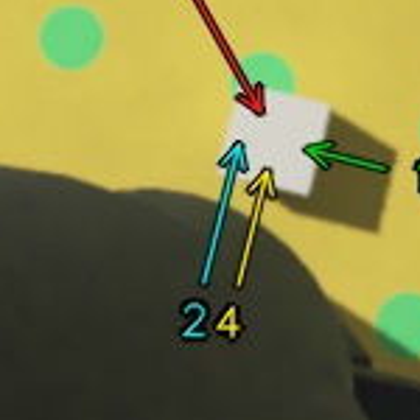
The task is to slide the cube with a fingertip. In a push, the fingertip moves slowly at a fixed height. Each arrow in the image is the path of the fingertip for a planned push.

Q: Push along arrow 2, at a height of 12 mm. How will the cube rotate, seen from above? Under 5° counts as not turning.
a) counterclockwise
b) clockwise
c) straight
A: b
